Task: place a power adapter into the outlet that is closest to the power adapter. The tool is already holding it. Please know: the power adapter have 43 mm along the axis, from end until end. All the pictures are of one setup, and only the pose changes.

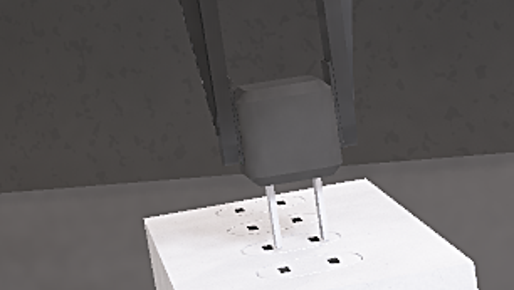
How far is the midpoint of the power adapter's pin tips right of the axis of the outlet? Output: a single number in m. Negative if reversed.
0.003
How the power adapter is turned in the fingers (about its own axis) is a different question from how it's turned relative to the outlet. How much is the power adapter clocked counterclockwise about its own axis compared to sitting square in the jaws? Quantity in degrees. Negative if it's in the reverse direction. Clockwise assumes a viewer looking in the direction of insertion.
0.0
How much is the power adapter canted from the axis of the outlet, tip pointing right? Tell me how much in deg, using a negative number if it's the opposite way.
-0.8
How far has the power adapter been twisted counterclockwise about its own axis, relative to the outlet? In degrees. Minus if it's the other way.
0.0
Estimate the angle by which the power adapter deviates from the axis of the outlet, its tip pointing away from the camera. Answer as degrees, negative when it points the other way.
-1.8

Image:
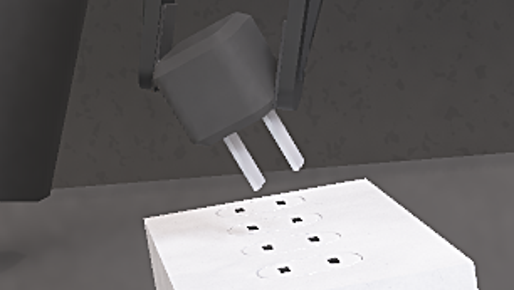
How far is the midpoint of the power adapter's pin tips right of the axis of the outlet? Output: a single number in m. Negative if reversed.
0.000
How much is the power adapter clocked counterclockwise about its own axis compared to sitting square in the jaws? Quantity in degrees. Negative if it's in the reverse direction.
-1.8
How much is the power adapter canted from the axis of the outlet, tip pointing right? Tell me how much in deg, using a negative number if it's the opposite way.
21.4
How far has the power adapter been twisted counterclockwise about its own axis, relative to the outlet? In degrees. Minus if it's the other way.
-25.5
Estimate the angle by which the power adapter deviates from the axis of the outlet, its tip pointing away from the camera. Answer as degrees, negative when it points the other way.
2.3

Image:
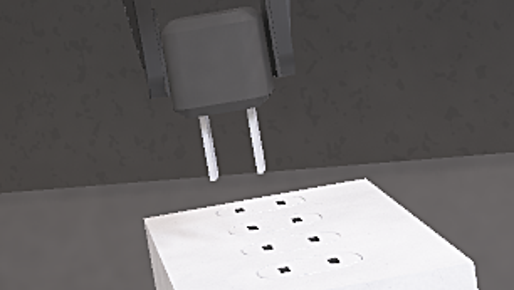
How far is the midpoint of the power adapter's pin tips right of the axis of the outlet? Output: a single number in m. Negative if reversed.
-0.011
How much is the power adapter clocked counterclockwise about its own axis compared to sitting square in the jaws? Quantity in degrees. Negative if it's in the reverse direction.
-12.5
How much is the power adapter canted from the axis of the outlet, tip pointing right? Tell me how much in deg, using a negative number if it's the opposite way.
0.5
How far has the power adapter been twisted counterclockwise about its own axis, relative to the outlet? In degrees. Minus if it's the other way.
-12.5
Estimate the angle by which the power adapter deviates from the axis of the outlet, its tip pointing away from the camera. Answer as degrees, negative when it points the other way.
-1.9

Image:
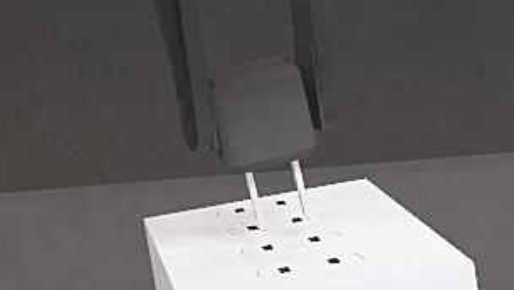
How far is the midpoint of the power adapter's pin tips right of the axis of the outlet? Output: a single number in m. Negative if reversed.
-0.001
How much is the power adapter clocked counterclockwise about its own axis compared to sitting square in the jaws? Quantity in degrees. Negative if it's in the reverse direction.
-15.1
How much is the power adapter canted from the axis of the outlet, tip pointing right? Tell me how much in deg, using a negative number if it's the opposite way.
4.4
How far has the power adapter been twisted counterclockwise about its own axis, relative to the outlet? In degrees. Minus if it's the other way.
-1.2
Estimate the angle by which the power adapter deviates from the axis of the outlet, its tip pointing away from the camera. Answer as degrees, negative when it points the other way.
3.0

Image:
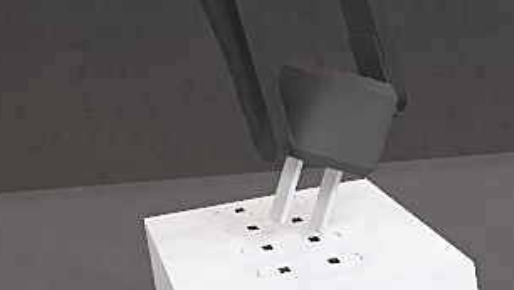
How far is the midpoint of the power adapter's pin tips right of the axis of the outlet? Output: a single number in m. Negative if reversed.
0.002
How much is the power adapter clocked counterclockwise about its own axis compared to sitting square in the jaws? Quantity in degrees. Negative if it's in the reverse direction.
-3.5
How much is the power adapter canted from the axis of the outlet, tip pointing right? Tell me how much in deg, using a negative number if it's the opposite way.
-25.7
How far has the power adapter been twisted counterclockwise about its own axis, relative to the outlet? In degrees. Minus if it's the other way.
22.2
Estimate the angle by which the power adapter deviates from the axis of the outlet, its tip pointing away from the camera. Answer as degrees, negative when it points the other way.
-4.4
